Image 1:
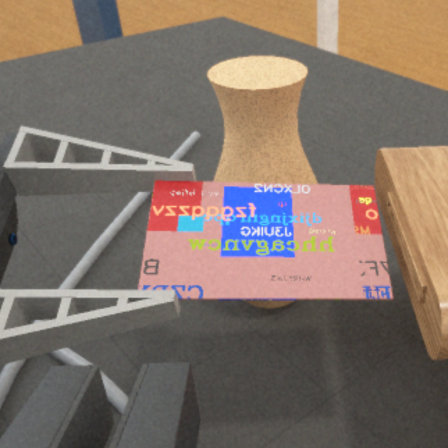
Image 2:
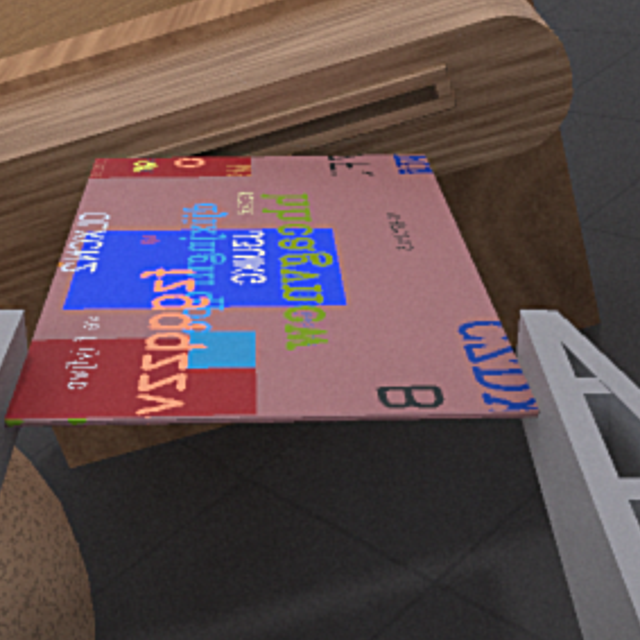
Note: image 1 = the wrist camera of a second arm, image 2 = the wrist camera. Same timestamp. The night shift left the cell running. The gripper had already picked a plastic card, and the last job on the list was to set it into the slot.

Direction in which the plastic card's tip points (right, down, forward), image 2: [-0.03, -0.35, 0.94]
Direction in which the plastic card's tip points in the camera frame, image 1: [0.99, 0.01, 0.12]
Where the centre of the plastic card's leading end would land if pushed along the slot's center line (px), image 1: (400, 237)
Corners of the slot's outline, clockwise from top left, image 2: (118, 176), (435, 83), (439, 98), (123, 190)
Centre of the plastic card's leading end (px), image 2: (260, 158)
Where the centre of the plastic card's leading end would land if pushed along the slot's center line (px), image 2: (259, 144)
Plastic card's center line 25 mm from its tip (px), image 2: (263, 211)
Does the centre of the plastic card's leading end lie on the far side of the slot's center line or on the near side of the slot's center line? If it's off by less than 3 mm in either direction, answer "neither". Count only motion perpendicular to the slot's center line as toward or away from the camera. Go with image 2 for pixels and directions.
neither
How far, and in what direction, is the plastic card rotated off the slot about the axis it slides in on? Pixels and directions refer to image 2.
16 degrees clockwise
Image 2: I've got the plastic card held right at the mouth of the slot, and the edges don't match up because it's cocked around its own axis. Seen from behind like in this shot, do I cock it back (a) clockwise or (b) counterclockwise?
b
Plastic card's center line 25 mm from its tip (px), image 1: (316, 237)
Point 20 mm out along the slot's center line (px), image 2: (283, 184)
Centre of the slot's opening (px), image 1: (401, 242)
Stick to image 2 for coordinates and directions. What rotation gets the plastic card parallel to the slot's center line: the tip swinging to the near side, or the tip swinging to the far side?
Near side
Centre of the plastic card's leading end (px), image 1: (382, 238)
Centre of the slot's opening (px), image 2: (277, 137)
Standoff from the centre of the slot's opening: 6.5 mm
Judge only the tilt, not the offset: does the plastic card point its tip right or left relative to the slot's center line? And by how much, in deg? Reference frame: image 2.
1° right
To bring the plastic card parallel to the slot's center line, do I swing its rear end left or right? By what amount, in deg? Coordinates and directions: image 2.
1° right
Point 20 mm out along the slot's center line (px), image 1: (348, 244)
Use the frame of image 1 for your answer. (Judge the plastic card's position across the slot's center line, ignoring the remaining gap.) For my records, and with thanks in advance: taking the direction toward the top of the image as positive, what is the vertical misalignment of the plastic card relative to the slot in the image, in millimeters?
+1.6 mm
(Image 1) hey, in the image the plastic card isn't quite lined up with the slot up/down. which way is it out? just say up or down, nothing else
up
